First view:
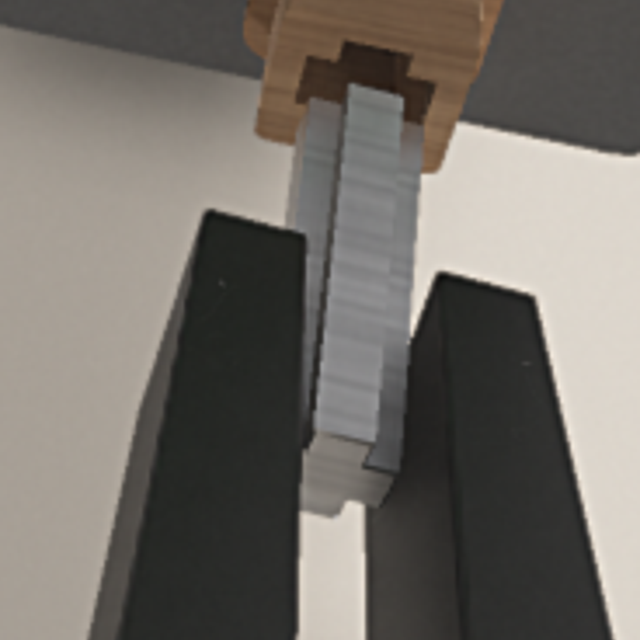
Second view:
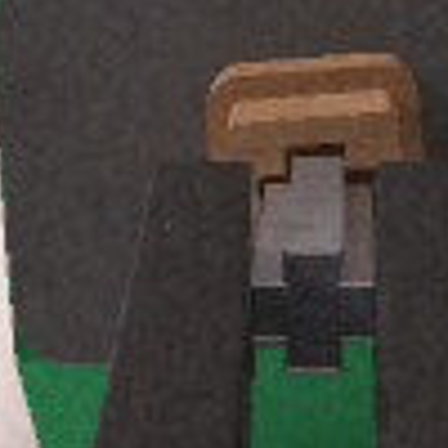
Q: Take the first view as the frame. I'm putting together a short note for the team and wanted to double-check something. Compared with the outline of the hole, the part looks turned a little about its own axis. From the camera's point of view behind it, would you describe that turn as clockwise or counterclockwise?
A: Clockwise
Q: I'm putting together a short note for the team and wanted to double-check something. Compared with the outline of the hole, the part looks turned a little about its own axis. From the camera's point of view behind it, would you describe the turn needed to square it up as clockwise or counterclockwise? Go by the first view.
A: Counterclockwise
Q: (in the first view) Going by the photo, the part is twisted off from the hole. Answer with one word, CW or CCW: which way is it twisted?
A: CW
